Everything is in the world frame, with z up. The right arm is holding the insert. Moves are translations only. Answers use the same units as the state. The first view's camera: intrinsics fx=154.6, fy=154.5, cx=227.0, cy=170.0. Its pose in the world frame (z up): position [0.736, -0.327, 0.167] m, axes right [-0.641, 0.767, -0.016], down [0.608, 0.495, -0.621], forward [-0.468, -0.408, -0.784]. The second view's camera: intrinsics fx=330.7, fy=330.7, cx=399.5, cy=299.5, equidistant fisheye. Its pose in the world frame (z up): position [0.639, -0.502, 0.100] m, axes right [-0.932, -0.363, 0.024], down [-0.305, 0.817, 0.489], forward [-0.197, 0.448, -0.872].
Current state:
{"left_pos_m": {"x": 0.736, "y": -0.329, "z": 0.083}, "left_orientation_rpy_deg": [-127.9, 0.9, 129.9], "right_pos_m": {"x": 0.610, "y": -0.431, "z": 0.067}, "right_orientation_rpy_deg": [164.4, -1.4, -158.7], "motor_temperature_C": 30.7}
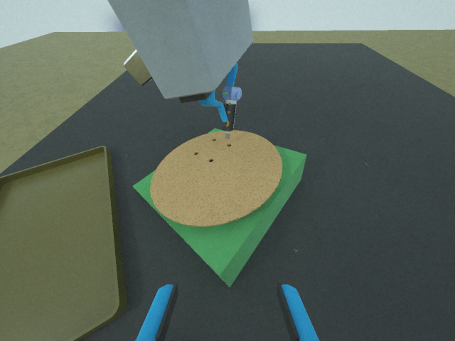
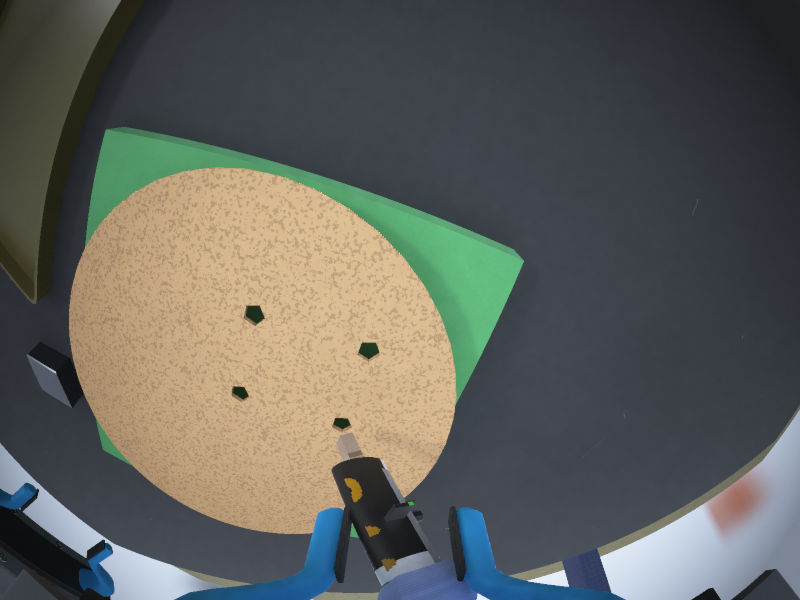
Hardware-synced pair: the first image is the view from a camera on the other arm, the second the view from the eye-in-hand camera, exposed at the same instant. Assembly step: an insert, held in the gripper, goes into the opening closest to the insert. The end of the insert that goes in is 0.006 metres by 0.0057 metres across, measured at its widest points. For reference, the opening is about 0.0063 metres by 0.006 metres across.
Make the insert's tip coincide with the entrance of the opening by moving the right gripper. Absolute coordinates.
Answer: {"x": 0.611, "y": -0.427, "z": 0.059}
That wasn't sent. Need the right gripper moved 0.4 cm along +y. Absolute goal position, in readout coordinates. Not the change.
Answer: {"x": 0.610, "y": -0.427, "z": 0.067}
